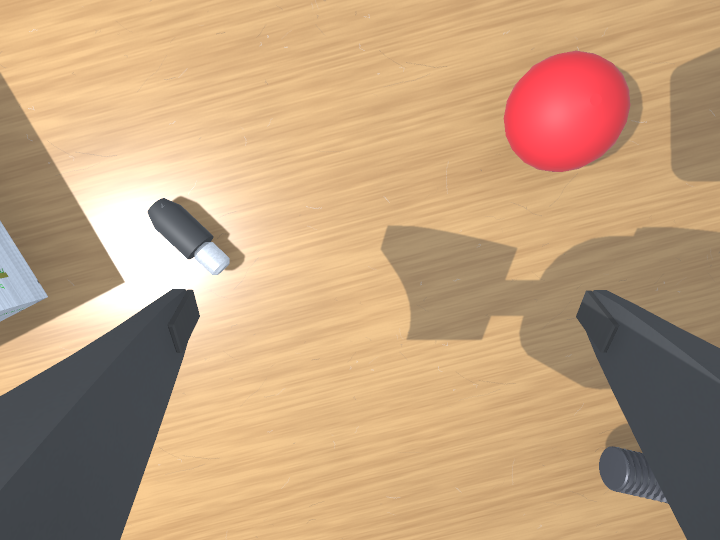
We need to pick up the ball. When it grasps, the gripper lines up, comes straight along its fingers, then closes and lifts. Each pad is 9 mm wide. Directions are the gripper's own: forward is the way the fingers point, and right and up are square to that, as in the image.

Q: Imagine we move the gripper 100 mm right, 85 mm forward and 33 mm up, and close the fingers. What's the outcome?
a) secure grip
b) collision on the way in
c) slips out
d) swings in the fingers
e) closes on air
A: a
